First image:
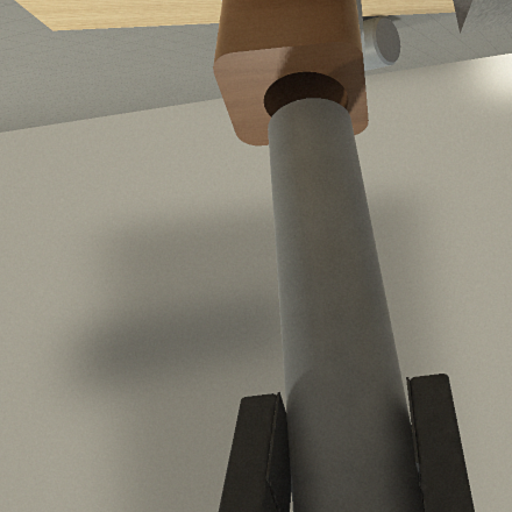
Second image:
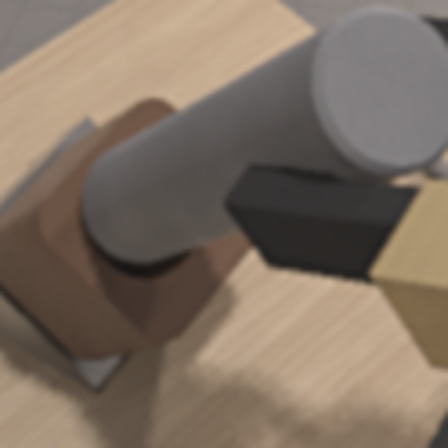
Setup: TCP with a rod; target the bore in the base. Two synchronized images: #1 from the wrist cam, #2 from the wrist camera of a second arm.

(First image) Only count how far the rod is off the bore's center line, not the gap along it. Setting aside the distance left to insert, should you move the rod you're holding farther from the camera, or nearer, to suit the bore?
Nearer

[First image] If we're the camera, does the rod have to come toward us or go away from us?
toward us

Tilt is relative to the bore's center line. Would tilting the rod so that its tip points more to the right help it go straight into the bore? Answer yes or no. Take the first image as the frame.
yes

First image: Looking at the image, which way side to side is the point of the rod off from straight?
Left

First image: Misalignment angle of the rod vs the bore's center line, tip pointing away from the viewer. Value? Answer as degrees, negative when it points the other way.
0
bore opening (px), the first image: [306, 102]
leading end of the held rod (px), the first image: [309, 124]
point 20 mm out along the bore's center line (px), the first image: [307, 148]
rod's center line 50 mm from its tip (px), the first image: [327, 258]
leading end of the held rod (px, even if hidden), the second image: [138, 202]
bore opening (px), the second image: [144, 219]
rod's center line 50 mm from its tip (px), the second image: [220, 165]
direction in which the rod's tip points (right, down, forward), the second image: [-0.48, 0.25, 0.84]
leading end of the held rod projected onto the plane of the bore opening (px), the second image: [129, 207]
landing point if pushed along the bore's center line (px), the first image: [309, 111]

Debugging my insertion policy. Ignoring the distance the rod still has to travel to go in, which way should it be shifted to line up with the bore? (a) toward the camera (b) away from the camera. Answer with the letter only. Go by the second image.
b

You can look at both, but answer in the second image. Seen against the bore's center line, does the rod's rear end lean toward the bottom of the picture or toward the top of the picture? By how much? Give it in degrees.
down, 1°
